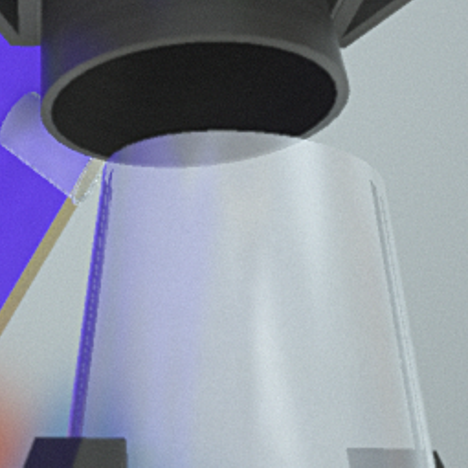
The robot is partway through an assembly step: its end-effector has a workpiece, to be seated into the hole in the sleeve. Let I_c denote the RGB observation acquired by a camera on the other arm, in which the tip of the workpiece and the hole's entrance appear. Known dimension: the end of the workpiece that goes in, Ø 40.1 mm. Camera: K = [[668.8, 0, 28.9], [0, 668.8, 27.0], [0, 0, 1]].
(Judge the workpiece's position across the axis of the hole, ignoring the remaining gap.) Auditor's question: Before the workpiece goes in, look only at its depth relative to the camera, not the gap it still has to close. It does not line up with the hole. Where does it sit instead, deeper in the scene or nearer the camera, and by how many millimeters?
Deeper in the scene, 4.1 mm
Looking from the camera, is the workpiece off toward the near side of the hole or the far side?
Far side
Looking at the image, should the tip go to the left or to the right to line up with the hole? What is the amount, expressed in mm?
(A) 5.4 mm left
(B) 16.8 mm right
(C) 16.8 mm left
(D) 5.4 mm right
A
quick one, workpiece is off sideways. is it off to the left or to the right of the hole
to the right
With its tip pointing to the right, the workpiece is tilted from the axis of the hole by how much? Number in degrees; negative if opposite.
7
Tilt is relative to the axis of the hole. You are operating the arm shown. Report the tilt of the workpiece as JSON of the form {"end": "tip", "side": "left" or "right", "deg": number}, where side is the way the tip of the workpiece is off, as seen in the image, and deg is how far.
{"end": "tip", "side": "right", "deg": 7}
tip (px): (235, 186)
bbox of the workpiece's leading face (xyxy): [103, 131, 384, 227]
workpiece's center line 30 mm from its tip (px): (238, 412)
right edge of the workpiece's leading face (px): (382, 193)
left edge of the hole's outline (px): (54, 126)
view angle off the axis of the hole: 65 degrees
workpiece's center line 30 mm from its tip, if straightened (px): (270, 414)
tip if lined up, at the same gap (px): (197, 180)
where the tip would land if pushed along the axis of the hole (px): (225, 120)
